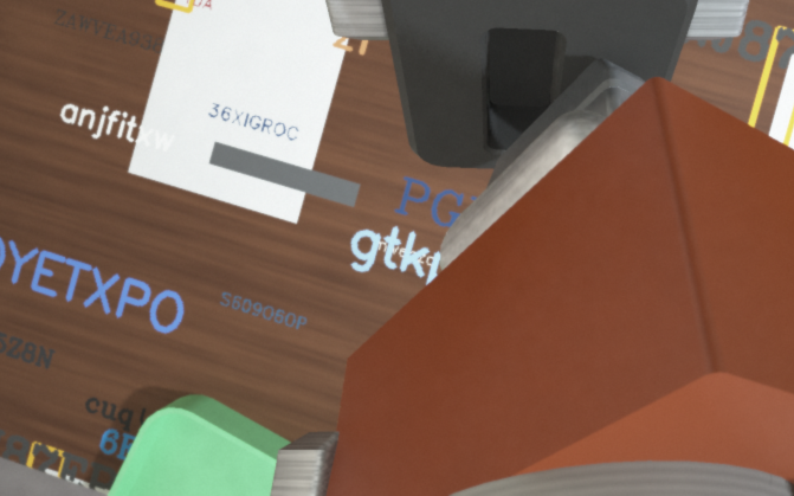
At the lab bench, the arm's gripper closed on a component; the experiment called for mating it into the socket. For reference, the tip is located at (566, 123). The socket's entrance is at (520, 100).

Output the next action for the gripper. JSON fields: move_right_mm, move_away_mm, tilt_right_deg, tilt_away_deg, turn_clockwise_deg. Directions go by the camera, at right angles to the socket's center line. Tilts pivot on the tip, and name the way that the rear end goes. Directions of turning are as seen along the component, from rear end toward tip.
{"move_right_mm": -5.9, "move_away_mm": -0.6, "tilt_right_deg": -3, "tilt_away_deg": 10, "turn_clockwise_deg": -32}
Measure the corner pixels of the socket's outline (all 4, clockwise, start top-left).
(484, 30), (563, 33), (548, 154), (487, 152)
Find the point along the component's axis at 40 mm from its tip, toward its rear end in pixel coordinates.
(592, 445)
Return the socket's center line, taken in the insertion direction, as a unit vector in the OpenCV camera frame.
[0.01, -0.85, 0.53]
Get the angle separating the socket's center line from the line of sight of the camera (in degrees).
55 degrees
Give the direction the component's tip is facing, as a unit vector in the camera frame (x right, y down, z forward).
[-0.03, -0.74, 0.67]
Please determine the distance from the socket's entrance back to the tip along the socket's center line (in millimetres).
3 mm
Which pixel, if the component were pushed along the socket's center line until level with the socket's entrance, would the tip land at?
(566, 103)
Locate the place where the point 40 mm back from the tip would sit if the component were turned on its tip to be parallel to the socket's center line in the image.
(569, 464)
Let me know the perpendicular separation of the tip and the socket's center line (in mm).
6 mm
